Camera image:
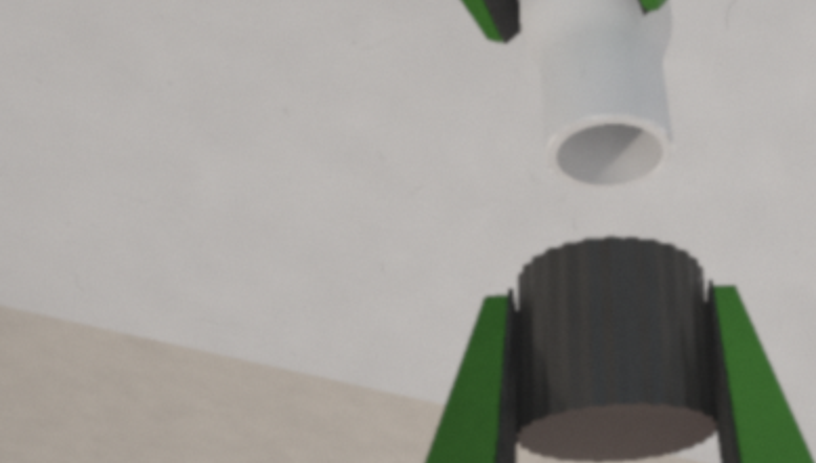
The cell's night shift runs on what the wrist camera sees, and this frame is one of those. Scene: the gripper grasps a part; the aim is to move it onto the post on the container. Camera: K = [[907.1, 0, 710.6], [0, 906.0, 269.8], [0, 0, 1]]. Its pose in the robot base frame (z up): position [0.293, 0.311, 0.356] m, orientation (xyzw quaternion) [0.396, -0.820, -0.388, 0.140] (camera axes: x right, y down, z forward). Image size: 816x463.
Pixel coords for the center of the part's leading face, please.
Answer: (611, 280)

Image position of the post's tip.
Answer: (609, 156)

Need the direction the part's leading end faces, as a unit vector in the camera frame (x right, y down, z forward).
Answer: [-0.09, -0.89, 0.44]

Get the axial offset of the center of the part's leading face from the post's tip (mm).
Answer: 28.9

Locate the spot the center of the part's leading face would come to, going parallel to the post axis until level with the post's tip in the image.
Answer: (597, 123)

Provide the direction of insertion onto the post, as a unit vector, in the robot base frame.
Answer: [0.31, 0.00, -0.95]

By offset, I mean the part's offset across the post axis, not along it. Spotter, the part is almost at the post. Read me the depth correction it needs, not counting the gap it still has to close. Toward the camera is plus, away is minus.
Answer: -9.5 mm

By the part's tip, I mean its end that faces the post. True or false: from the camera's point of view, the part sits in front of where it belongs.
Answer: True

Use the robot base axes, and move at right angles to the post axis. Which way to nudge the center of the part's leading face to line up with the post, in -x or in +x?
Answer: -x

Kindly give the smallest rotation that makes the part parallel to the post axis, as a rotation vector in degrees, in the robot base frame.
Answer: [2, -1, 1]

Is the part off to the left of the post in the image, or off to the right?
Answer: It's off to the left.

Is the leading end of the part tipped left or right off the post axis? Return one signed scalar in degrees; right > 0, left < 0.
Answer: 2.4

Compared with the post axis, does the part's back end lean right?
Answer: No

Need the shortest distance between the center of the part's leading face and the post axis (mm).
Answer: 9.6
